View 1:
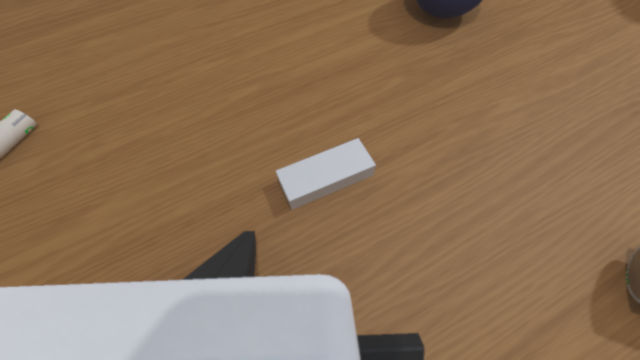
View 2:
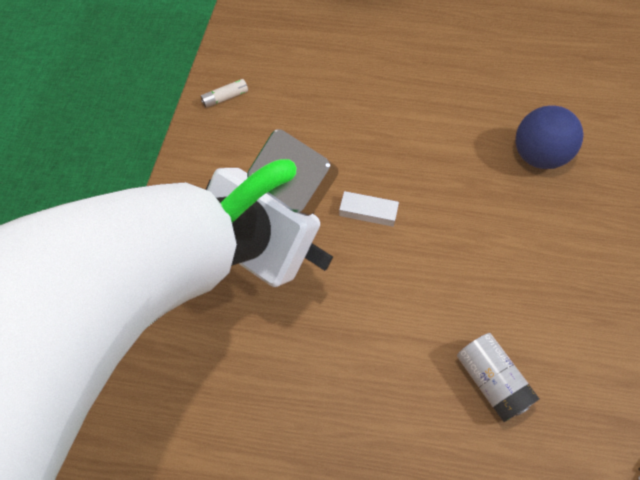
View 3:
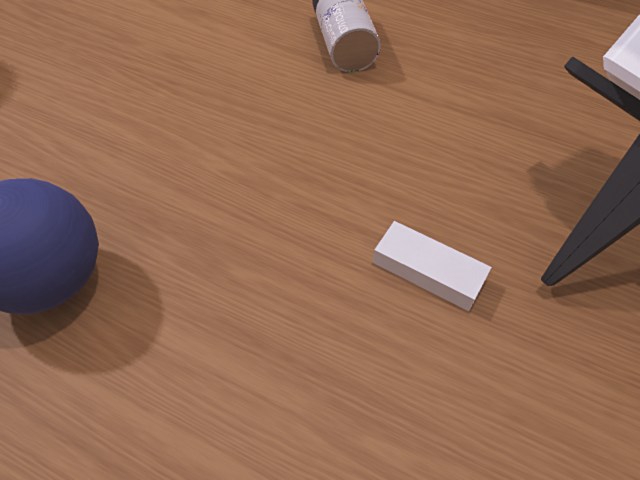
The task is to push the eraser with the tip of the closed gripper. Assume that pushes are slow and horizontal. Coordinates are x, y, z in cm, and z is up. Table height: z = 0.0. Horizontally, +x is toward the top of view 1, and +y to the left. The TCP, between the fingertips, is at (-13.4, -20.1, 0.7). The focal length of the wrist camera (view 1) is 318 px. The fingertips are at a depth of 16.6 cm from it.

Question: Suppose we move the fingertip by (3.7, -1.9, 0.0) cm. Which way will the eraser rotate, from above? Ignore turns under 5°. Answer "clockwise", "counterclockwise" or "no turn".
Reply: clockwise

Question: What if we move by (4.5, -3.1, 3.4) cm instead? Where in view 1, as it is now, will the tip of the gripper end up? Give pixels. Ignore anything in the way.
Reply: (306, 126)

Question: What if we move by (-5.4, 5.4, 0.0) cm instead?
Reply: (115, 356)
